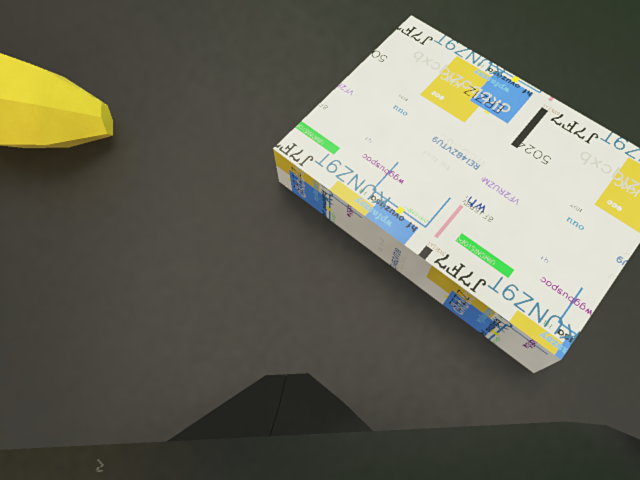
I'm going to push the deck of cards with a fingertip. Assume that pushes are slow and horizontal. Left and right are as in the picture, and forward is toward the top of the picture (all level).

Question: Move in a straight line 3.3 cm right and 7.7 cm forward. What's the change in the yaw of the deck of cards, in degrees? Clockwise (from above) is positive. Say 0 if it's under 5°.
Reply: 36

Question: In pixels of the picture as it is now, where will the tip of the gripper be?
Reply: (401, 131)

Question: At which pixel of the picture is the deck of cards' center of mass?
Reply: (466, 178)

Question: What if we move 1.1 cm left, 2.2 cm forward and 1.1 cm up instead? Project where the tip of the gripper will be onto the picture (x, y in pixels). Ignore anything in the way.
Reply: (244, 293)
